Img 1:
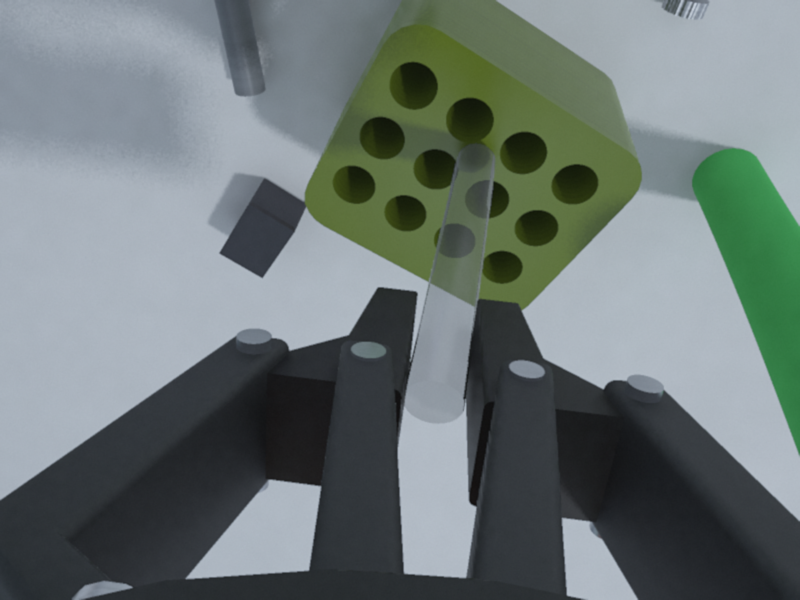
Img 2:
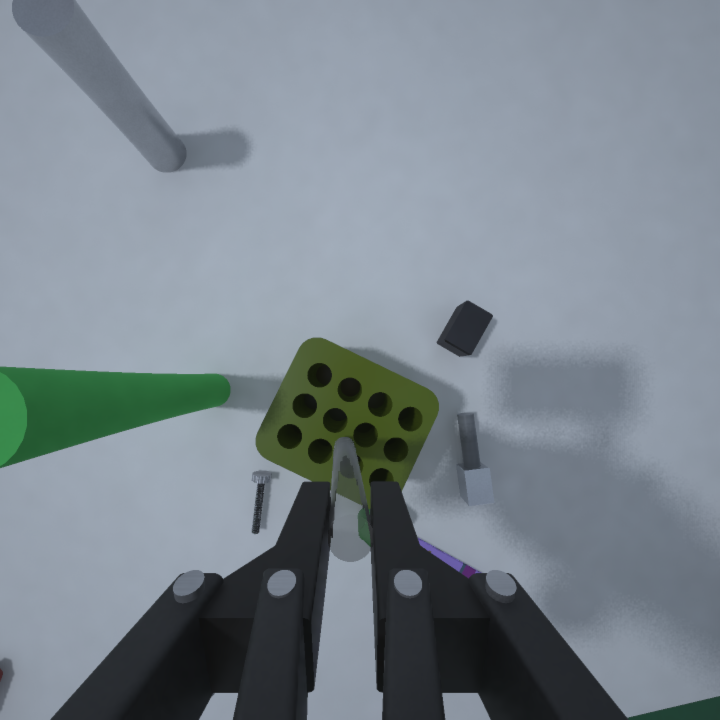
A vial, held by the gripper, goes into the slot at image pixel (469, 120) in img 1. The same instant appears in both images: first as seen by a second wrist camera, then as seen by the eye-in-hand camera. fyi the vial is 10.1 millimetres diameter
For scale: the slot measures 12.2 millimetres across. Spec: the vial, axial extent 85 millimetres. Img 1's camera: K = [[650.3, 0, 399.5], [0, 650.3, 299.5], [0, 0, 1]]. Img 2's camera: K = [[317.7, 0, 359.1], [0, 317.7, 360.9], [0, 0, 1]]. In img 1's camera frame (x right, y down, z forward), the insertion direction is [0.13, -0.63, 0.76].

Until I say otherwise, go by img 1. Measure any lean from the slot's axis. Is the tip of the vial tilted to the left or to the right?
The tip is tilted to the right.
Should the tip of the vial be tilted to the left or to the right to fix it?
The tip should be tilted to the left.
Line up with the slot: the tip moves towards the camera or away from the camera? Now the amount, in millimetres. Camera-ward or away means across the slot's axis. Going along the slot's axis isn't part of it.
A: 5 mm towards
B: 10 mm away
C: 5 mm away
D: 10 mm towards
D
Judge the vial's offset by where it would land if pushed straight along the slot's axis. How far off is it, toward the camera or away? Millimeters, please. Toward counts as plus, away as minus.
-10 mm
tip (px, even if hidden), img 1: (476, 159)
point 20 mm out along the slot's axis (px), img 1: (465, 157)
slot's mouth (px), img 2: (350, 465)
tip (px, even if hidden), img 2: (344, 446)
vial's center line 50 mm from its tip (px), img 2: (346, 482)
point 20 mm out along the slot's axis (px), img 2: (350, 479)
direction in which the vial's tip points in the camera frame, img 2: [-0.06, 0.04, 1.00]
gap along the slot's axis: 2 mm
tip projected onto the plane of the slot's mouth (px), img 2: (344, 445)
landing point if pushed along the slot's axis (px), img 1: (476, 156)
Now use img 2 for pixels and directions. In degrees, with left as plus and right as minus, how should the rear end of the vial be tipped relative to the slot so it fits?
+2°
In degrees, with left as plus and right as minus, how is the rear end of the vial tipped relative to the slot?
-2°
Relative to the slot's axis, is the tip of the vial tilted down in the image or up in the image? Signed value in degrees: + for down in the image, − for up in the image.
0
